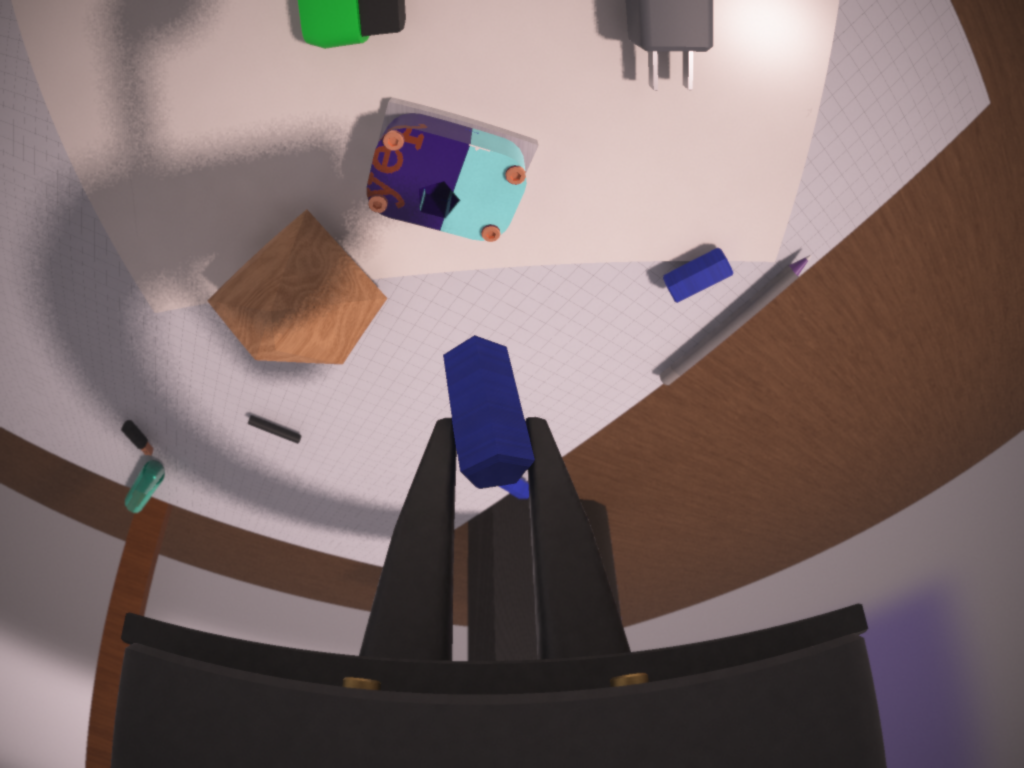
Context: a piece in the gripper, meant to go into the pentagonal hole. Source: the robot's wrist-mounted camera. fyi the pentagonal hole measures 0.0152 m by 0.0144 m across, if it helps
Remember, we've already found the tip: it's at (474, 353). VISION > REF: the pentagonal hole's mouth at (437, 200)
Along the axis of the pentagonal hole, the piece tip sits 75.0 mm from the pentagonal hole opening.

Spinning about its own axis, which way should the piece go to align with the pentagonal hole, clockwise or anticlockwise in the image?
It should go clockwise.

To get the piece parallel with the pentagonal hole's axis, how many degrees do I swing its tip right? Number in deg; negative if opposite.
10

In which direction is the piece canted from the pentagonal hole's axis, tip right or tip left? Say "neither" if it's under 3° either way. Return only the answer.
left

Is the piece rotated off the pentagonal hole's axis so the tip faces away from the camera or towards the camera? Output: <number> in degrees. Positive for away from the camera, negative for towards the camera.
-3

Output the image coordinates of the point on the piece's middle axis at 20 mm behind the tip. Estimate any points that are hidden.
(488, 427)

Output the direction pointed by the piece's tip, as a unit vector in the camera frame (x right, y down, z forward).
[-0.19, -0.80, 0.56]

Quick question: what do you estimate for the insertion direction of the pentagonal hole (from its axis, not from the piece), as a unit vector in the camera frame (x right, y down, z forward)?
[-0.03, -0.77, 0.64]

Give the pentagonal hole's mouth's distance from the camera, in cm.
17.2 cm

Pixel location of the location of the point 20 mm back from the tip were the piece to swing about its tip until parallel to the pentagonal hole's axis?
(472, 424)

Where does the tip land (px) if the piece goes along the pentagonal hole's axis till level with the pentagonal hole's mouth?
(480, 200)

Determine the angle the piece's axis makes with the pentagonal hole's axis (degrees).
10
